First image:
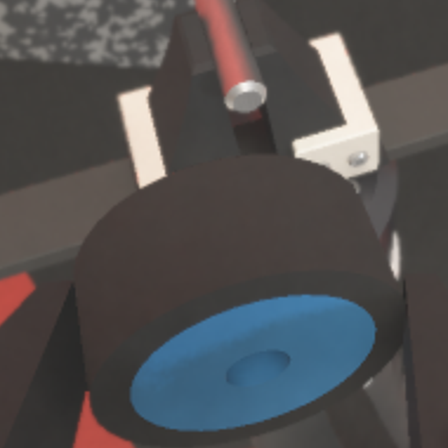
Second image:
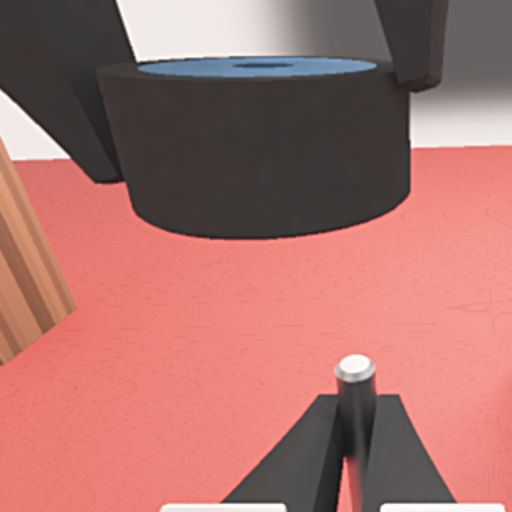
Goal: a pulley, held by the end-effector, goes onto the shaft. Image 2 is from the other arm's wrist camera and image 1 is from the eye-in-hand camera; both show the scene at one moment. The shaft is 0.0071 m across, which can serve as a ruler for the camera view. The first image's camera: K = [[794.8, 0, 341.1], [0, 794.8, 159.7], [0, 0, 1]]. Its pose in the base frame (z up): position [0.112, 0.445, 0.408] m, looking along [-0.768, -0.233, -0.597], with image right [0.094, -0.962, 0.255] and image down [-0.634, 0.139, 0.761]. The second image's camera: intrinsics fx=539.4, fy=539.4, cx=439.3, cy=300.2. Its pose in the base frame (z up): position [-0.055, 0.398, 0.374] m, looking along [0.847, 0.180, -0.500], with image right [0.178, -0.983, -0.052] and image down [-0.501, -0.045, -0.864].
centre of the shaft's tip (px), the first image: (247, 101)
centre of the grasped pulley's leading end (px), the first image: (225, 252)
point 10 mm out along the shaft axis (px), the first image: (262, 147)
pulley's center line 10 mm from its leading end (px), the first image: (242, 313)
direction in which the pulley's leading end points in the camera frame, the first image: [-0.31, -0.72, 0.62]
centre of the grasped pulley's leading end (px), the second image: (280, 194)
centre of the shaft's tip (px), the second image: (354, 363)
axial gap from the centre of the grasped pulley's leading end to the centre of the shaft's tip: 29.1 mm
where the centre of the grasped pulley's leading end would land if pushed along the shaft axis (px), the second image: (304, 349)
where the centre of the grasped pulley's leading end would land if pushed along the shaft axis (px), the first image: (185, 101)

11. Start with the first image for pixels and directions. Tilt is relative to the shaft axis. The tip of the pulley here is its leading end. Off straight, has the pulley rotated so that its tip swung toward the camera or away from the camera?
Away from the camera

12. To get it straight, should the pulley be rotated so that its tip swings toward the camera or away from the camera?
Toward the camera

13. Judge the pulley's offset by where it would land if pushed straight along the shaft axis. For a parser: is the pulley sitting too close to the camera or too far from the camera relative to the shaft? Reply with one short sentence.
It is too close to the camera.

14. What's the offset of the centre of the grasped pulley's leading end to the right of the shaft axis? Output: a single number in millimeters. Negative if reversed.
-9.5

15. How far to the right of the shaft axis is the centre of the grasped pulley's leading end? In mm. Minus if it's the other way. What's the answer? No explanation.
-9.5
